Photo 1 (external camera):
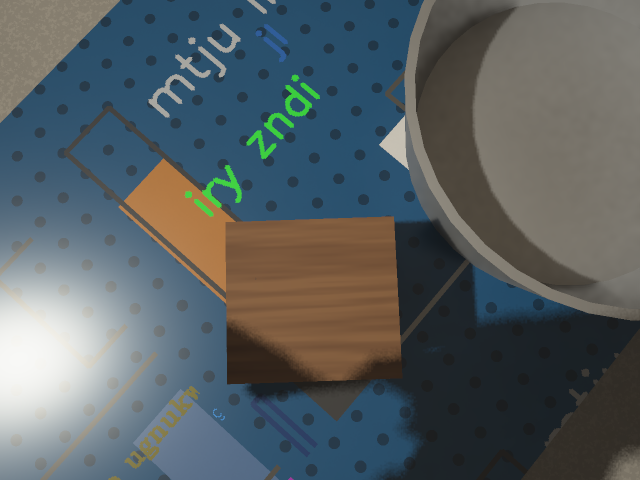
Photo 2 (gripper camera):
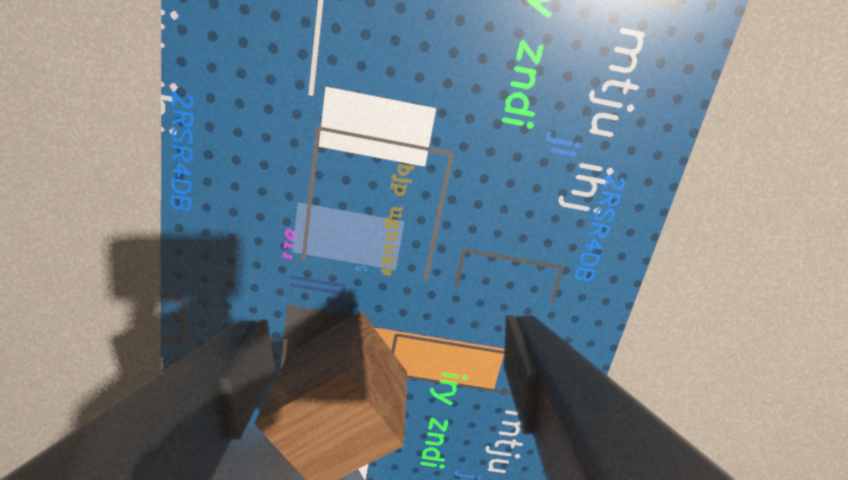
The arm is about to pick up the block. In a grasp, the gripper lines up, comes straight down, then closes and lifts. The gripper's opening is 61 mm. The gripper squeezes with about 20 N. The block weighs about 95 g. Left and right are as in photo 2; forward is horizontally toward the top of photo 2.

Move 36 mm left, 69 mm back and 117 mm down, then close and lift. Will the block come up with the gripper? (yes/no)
no

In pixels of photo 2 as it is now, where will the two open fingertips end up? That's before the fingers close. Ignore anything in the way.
(286, 339) and (396, 337)

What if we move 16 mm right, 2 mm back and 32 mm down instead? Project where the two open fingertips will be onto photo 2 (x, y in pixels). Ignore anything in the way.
(349, 298) and (534, 295)

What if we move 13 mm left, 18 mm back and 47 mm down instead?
(282, 318) and (445, 315)

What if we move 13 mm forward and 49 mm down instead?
(310, 237) and (482, 234)

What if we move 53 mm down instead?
(316, 267) and (479, 264)

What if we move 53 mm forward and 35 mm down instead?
(288, 127) and (494, 123)

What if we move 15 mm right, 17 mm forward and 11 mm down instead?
(333, 270) and (556, 266)
